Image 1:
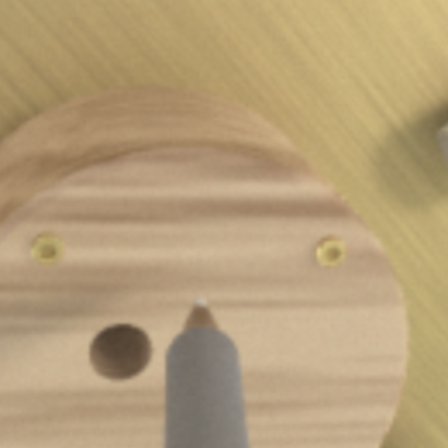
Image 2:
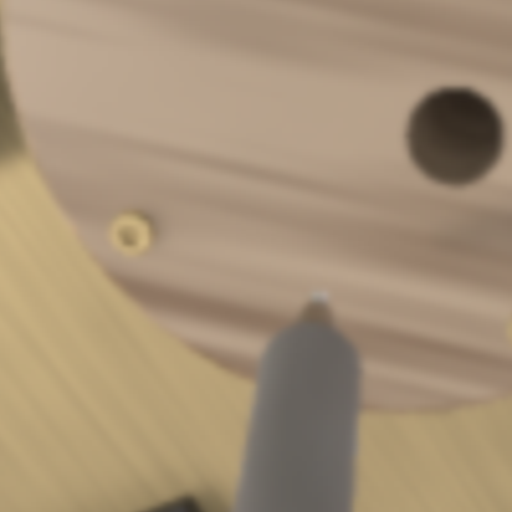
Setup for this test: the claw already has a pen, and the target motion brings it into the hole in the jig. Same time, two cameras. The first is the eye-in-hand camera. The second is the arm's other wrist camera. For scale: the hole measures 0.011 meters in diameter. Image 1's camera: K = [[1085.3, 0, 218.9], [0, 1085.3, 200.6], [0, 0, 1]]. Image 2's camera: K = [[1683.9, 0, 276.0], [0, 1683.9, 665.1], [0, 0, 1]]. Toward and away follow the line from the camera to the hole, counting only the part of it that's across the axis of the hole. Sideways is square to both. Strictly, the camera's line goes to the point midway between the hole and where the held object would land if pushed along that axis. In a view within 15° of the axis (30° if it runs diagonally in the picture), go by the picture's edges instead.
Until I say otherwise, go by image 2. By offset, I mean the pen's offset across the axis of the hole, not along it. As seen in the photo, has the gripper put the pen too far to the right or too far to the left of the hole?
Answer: It has put it too far to the left.
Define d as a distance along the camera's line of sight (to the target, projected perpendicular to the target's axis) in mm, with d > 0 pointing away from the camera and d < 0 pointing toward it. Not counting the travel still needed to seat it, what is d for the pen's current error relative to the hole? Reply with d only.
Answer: 18.1
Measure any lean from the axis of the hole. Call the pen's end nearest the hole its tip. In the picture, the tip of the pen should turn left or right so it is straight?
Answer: right
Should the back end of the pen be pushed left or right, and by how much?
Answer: Left, 9°
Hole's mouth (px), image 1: [120, 352]
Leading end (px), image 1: [199, 300]
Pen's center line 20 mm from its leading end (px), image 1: [202, 362]
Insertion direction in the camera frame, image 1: [-0.21, -0.35, 0.91]
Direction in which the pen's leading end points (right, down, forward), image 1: [-0.04, -0.35, 0.93]
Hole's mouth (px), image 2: [455, 137]
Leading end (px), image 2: [319, 295]
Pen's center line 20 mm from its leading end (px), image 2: [310, 374]
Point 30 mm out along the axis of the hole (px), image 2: [407, 233]
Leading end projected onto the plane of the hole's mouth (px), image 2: [343, 252]
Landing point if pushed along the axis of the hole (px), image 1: [185, 267]
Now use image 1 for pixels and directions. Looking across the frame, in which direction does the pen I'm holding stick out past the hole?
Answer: To the right.
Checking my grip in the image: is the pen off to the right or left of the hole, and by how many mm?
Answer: Right, 15.0 mm
